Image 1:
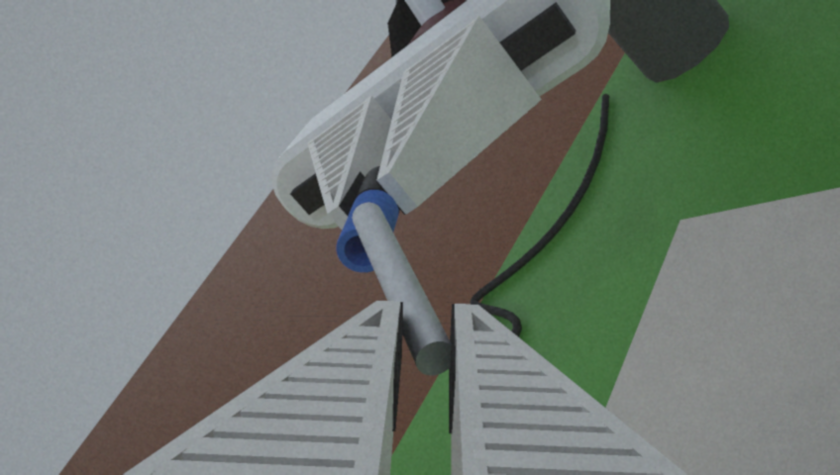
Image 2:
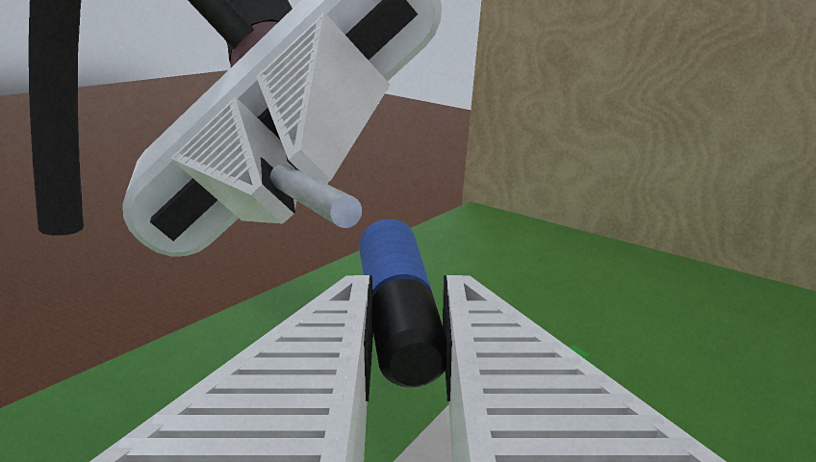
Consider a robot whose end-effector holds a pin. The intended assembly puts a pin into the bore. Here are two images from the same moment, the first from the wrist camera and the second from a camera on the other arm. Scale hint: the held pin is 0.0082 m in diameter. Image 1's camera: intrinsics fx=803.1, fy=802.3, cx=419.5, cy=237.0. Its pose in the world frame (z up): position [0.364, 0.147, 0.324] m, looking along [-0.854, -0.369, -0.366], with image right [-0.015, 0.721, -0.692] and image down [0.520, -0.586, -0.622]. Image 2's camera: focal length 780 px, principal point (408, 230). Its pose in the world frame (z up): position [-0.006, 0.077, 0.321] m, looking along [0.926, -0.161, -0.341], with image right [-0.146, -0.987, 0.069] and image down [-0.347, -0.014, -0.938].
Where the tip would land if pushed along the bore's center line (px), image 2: (347, 218)
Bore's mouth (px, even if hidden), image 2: (387, 244)
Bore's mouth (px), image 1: (361, 250)
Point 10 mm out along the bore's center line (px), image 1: (355, 267)

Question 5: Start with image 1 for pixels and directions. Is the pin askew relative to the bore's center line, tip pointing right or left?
Left
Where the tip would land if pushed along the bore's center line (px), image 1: (369, 211)

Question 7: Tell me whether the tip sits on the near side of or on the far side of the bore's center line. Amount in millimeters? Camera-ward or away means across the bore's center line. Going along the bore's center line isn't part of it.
12 mm to the near side

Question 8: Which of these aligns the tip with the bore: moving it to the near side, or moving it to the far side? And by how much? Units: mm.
12 mm to the far side
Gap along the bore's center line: 3 mm
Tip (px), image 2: (346, 211)
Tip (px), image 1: (367, 216)
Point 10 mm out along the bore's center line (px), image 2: (383, 225)

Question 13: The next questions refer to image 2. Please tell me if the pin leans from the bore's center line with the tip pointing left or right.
Right

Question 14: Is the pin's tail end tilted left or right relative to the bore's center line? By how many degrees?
17° left
